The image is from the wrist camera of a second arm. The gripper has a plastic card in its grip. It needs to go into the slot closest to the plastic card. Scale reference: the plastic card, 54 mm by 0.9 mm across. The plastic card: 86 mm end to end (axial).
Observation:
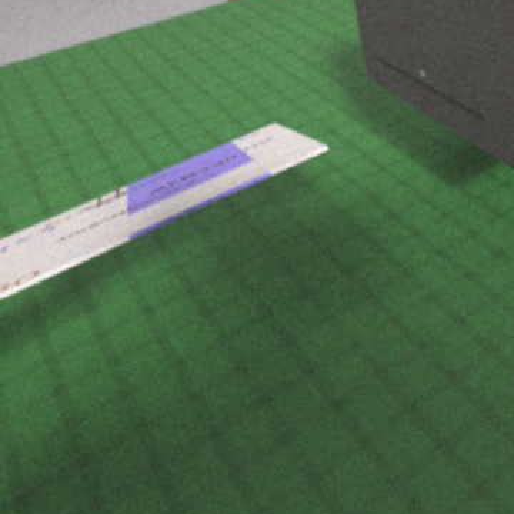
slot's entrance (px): (423, 85)
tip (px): (298, 134)
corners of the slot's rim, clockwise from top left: (375, 55), (482, 116), (483, 122), (375, 60)
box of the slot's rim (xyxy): [375, 55, 483, 122]
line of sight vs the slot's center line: 62°
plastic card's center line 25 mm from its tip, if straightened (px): (203, 171)
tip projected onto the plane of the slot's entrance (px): (423, 84)
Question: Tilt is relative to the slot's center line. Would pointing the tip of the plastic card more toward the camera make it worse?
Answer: Yes
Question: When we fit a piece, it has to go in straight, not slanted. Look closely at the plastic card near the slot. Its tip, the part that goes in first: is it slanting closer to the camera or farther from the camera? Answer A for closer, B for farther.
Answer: A
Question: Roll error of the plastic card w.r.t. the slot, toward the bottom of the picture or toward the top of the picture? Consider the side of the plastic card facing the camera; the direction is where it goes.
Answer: up
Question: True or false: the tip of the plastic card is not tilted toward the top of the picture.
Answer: False
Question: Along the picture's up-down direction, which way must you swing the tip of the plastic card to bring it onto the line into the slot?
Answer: Downward
